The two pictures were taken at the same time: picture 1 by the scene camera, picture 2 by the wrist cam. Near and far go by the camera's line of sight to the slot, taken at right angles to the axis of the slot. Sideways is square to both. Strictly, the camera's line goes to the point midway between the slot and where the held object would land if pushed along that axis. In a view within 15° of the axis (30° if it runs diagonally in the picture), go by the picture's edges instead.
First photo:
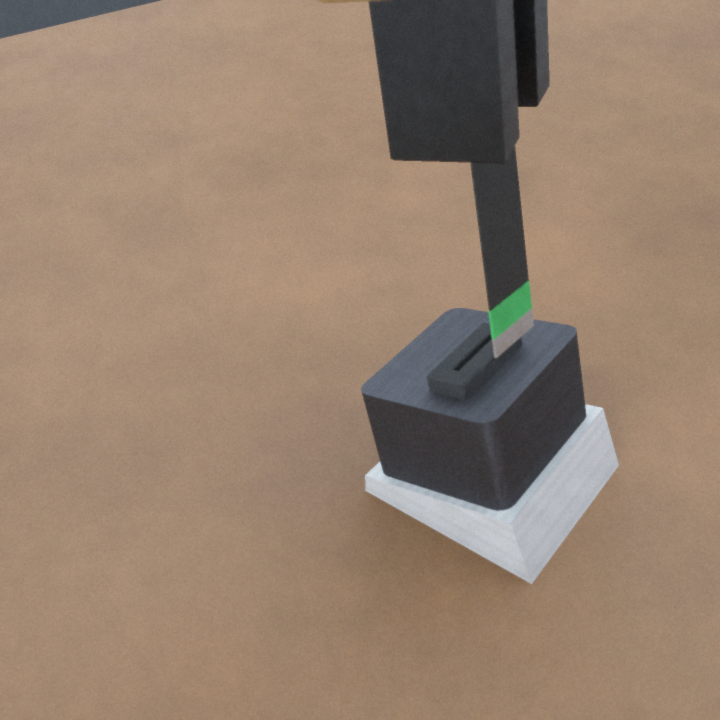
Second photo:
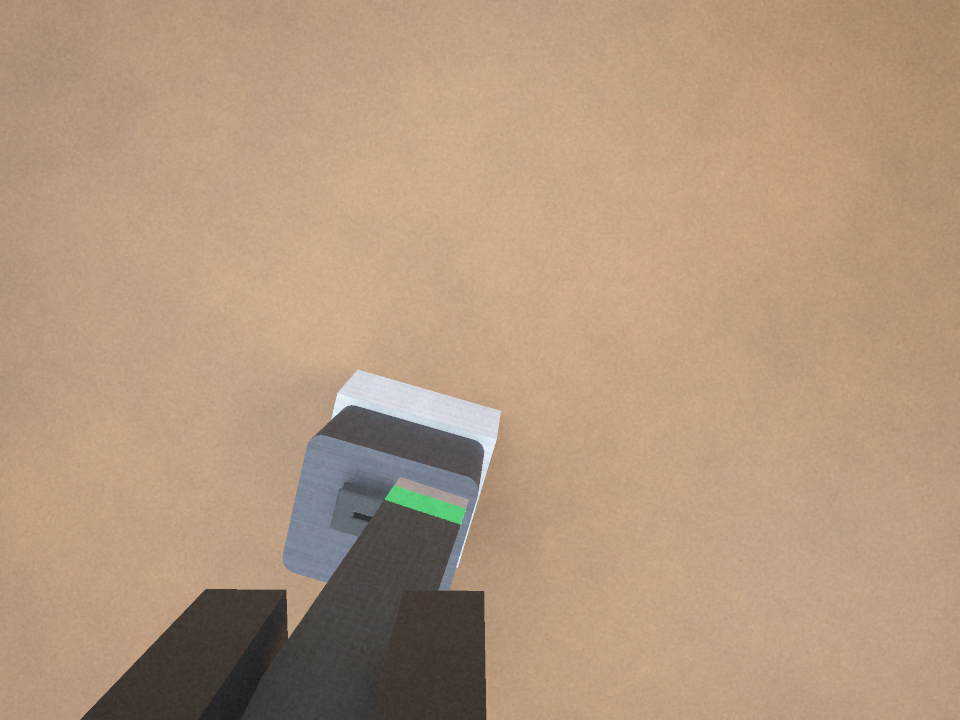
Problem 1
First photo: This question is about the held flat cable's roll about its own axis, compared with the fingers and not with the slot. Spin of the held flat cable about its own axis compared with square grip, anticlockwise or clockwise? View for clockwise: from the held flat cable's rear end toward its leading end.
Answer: Clockwise
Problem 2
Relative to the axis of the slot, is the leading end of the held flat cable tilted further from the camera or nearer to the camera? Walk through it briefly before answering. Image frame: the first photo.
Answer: Leading end at [514, 341]
30 mm back along its center line: [498, 196]
If it were straight, that would be at [492, 200]
The difference has a component of 3.5 px further from the camera
At about 2.07 px/mm, that's 3.5 / 2.07 = 1.7 mm
Its rear end leans asin(1.7 / 30) = 3° that way, so its leading end points nearer to the camera
Answer: Nearer
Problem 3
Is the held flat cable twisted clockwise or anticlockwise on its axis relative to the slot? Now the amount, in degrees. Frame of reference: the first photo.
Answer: 0°
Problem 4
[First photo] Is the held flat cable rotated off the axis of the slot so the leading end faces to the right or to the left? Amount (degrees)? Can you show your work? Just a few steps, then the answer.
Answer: Leading end at [514, 341]
30 mm back along its center line: [498, 196]
If it were straight, that would be at [492, 200]
The difference has a component of 6.6 px to the right
At about 5.59 px/mm, that's 6.6 / 5.59 = 1.2 mm
Its rear end leans asin(1.2 / 30) = 2° that way, so its leading end points to the left
Answer: 2° left
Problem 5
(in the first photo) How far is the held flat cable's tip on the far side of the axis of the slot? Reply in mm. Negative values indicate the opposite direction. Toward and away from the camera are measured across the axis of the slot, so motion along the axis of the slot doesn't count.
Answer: -16.8
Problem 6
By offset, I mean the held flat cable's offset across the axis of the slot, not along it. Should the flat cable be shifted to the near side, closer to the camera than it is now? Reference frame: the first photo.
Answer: No
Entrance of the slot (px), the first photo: [474, 351]
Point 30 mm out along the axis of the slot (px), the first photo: [451, 227]
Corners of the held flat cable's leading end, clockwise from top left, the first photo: [494, 357], [531, 325], [533, 325], [496, 357]
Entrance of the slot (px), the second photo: [385, 524]
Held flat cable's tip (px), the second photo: [434, 489]
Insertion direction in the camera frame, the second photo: [0.06, -0.20, 0.98]
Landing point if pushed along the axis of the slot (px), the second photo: [441, 467]
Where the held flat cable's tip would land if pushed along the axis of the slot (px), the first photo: [521, 386]
